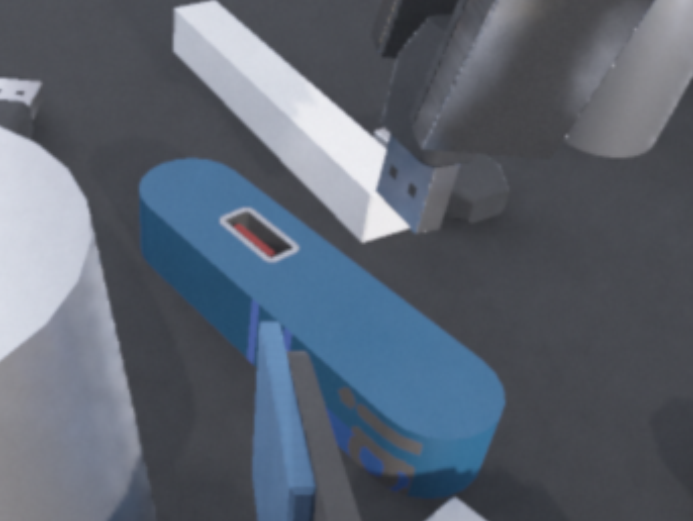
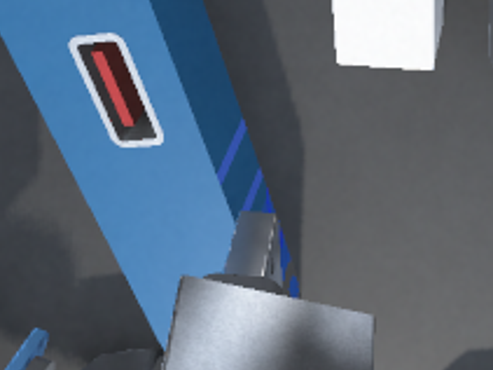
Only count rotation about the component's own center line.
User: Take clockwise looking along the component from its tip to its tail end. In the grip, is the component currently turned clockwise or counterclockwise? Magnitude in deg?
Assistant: clockwise, 15.2 degrees
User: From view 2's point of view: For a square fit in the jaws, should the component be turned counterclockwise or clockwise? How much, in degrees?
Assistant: clockwise, 15.2 degrees
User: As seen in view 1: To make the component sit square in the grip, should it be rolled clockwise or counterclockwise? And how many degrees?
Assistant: clockwise, 15.2 degrees
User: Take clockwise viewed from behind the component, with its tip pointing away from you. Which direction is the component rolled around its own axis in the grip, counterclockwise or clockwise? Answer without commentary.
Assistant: counterclockwise
